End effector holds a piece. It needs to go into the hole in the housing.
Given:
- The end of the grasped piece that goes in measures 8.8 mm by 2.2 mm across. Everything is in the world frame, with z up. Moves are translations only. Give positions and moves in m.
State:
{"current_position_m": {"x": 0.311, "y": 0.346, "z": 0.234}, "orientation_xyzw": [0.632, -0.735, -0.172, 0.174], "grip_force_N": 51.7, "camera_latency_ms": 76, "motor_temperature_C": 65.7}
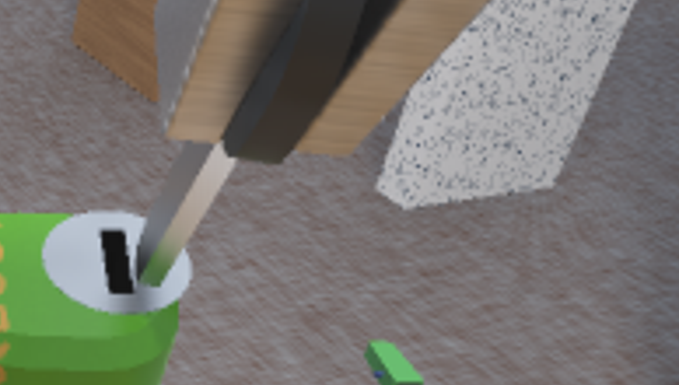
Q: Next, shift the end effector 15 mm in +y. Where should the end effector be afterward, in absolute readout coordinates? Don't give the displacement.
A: {"x": 0.311, "y": 0.361, "z": 0.234}
